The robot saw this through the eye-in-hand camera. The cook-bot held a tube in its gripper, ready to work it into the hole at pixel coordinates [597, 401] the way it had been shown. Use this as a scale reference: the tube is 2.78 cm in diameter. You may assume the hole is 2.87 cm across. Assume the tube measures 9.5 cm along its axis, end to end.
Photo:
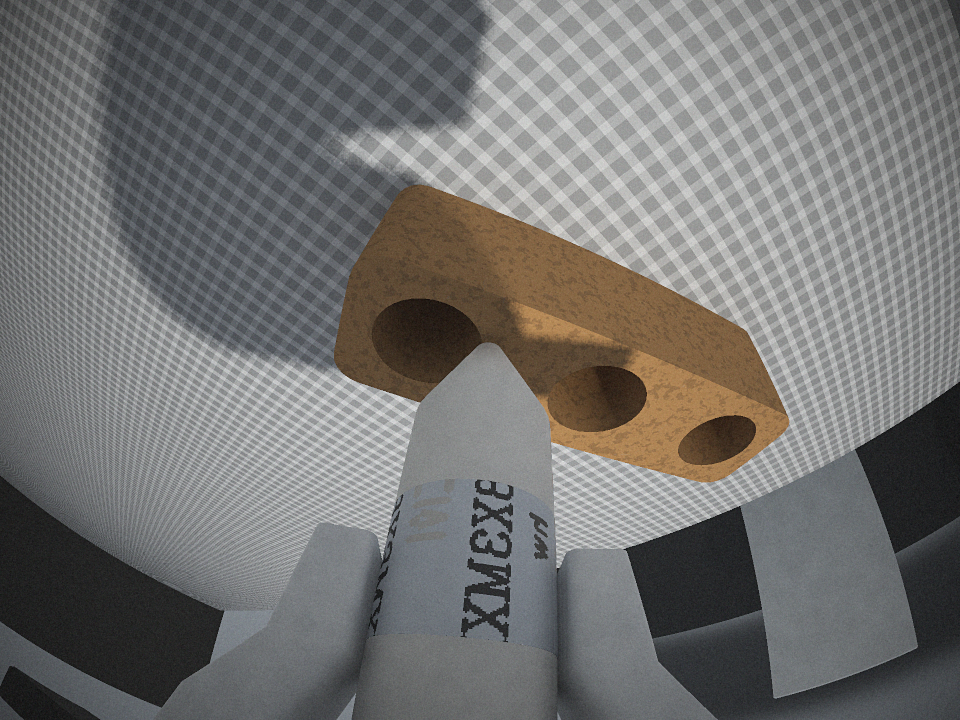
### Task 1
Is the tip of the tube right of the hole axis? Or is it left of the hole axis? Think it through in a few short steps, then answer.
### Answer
Leading end at [488, 353], hole at [597, 401]
Gap along the axis ≈ 1.4 mm
Pushed straight in, it lands at [488, 349]
Its miss has a component of 106.7 px left
Scale that way ≈ 3.76 px/mm
Offset = 106.7 / 3.76 = 28.4 mm
Answer: left
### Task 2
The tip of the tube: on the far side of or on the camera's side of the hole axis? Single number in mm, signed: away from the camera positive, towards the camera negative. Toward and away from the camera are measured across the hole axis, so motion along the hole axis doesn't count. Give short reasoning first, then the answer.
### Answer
Leading end at [488, 353], hole at [597, 401]
Gap along the axis ≈ 1.4 mm
Pushed straight in, it lands at [488, 349]
Its miss has a component of 56.8 px towards the camera
Scale that way ≈ 2.62 px/mm
Offset = 56.8 / 2.62 = 21.7 mm
Answer: -21.7
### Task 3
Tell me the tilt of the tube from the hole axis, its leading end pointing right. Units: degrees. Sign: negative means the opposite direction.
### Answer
-1
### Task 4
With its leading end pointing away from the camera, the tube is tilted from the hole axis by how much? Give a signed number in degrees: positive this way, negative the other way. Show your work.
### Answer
If it were straight, the tube would be seen about 43° from end-on
It's seen about 38° from end-on
Its back end leans 43 - 38 = 5° towards the camera, so its leading end points away from the camera
Answer: 5
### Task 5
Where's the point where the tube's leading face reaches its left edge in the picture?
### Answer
[474, 354]
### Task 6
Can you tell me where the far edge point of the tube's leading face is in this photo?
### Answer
[490, 364]
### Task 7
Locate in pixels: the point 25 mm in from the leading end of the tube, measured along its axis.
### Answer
[481, 429]
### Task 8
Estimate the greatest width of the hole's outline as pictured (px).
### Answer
100
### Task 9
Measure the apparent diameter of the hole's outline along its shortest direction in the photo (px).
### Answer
65
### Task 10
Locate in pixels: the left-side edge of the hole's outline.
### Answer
[547, 404]
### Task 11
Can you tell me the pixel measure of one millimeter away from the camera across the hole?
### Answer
2.3
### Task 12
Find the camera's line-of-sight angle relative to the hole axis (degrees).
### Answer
50
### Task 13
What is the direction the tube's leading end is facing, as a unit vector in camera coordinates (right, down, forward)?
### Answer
[0.07, -0.63, 0.77]
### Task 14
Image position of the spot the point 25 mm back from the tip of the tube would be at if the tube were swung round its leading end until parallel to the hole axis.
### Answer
[480, 435]
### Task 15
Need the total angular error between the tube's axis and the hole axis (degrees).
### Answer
5
